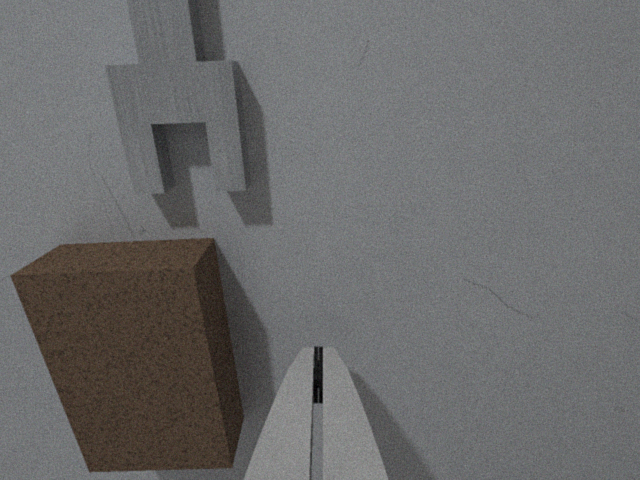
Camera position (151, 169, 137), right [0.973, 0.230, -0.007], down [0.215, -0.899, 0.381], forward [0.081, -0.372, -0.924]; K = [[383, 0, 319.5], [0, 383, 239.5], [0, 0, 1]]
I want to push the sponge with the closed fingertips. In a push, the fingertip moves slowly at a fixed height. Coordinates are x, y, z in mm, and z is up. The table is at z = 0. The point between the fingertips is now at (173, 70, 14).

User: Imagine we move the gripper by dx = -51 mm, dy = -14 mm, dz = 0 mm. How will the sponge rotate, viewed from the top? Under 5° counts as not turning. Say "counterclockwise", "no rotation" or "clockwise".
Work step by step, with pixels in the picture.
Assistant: The push goes from (318, 357) to (186, 361).
In the picture, it goes mostly left.
The center of mass is at (149, 359).
The push's line passes through the center of mass.
Pushing left, through the center of mass, slides it with almost no turn.
Answer: no rotation

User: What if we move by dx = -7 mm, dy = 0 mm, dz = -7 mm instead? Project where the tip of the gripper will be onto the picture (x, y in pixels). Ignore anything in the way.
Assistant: (303, 343)
